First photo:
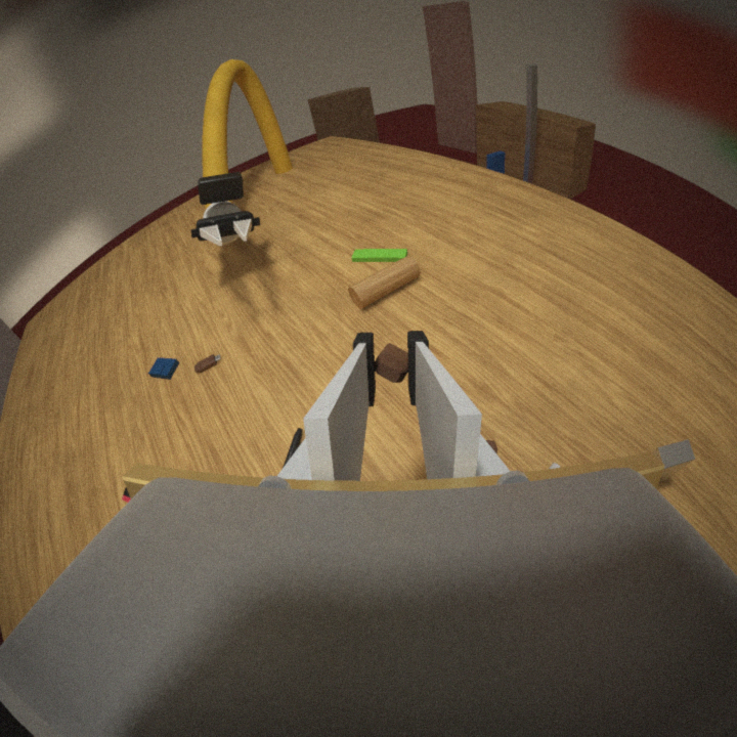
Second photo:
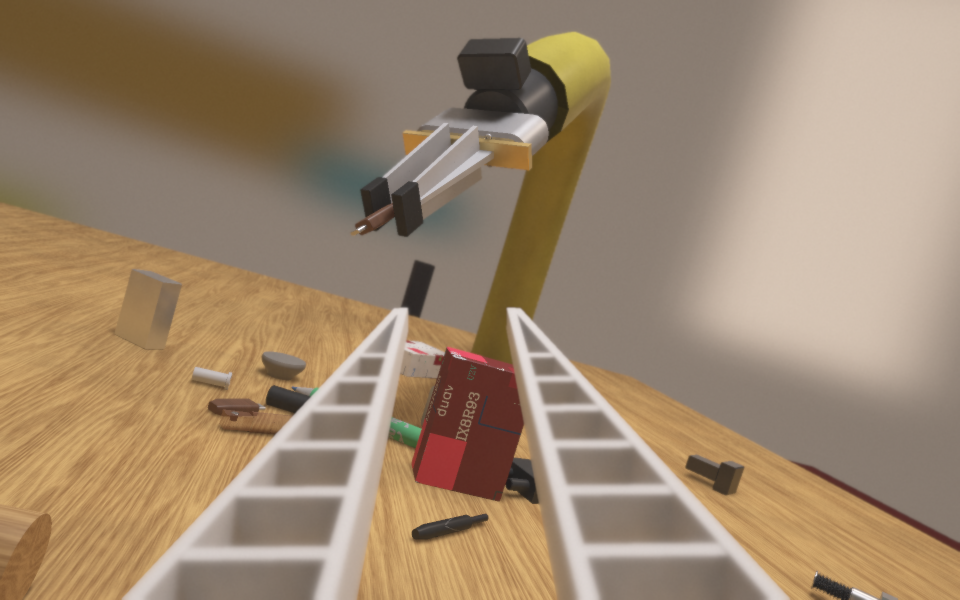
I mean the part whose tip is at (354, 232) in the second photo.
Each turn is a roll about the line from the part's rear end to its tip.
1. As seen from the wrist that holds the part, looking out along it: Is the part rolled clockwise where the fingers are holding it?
yes
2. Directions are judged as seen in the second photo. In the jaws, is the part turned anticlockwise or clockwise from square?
anticlockwise
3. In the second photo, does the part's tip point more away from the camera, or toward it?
toward
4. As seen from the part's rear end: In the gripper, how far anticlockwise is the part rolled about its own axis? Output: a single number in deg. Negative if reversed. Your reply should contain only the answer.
-29
